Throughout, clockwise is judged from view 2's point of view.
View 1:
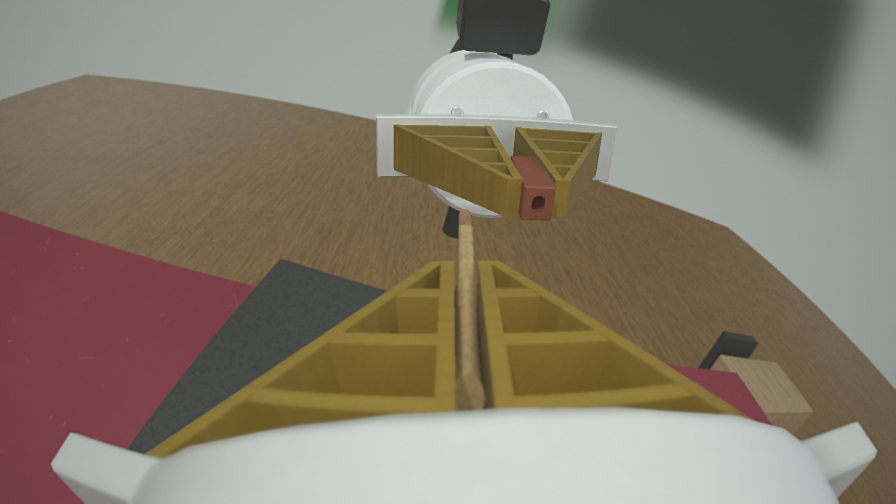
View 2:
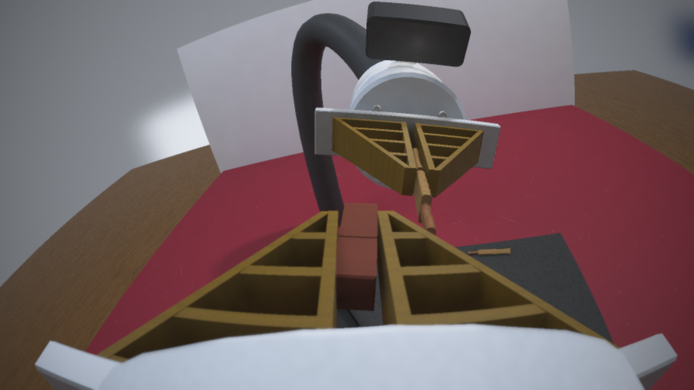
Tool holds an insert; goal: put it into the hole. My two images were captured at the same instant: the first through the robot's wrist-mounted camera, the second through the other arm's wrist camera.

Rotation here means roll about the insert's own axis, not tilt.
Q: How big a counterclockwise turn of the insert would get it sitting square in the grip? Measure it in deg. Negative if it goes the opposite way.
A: 0.0
